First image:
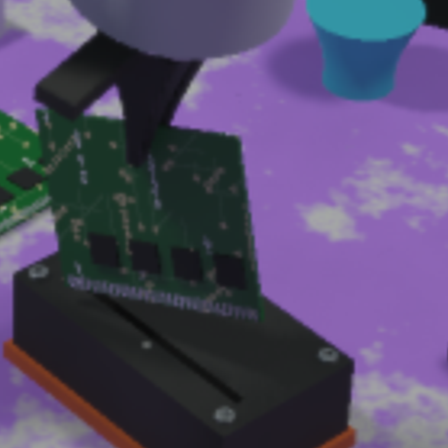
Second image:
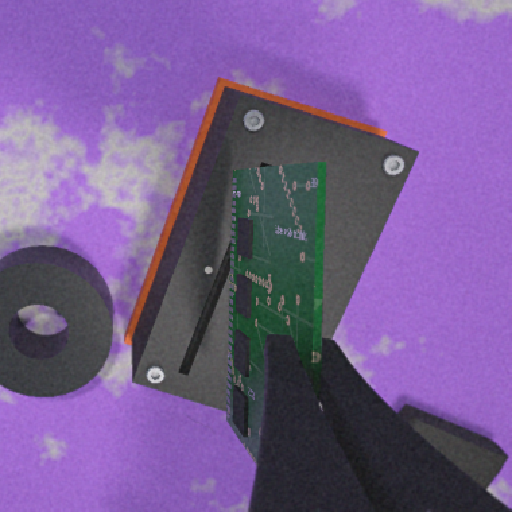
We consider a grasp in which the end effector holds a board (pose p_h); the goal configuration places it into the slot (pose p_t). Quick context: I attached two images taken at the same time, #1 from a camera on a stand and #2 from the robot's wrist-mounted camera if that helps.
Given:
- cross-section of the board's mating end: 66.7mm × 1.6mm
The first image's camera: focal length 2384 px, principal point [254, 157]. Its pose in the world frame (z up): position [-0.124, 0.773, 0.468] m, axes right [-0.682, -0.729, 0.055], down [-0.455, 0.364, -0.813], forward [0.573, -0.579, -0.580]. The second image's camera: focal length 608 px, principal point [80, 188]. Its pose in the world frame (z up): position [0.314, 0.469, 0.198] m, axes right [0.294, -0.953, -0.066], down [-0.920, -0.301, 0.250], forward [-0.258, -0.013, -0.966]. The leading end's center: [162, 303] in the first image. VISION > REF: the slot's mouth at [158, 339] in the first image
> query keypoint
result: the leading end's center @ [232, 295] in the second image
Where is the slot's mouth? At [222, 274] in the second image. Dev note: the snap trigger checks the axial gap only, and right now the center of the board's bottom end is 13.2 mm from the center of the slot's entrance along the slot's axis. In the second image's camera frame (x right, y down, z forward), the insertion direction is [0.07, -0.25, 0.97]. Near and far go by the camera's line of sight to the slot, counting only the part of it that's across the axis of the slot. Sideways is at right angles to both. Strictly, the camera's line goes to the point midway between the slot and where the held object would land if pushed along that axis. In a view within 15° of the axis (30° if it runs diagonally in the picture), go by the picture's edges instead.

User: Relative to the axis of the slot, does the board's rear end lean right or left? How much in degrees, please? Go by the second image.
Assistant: right, 10.0°

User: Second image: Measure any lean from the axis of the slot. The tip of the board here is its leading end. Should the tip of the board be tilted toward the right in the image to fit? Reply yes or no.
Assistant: yes

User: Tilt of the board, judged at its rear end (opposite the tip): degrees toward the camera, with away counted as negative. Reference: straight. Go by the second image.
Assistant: 11.2°

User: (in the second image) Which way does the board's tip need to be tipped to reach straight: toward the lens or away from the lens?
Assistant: Toward the lens, by 11.2°.

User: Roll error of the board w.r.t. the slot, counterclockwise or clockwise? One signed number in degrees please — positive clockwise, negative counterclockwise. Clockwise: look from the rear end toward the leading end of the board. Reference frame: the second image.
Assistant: -16.0

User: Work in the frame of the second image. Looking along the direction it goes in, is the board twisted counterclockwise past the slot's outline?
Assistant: Yes.
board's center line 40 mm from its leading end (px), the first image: [142, 174]
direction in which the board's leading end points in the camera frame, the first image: [0.12, 0.90, 0.41]
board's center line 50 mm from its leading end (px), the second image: [304, 343]
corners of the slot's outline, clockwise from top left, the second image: [261, 161], [272, 165], [187, 375], [177, 372]
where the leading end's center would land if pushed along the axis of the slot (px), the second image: [224, 275]
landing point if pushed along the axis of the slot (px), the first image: [161, 339]

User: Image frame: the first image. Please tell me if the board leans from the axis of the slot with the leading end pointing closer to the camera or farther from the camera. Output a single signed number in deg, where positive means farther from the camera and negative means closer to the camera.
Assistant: -11.3

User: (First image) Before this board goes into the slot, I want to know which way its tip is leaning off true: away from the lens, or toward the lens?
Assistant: Toward the lens

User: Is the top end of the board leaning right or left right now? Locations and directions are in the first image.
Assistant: Left

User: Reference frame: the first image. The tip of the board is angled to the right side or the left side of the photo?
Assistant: It is angled to the right side.
